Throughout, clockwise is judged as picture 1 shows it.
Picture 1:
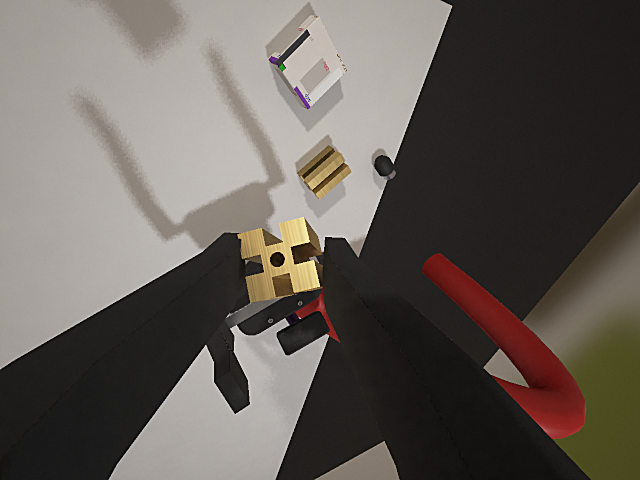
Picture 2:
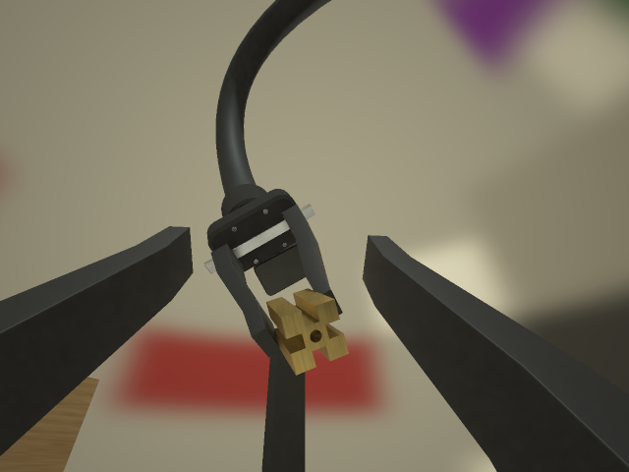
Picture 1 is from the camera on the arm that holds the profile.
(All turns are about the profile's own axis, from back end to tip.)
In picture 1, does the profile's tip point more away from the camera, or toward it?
Away
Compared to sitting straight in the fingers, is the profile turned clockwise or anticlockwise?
Anticlockwise
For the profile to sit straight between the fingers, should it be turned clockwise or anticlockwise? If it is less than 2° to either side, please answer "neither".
Clockwise
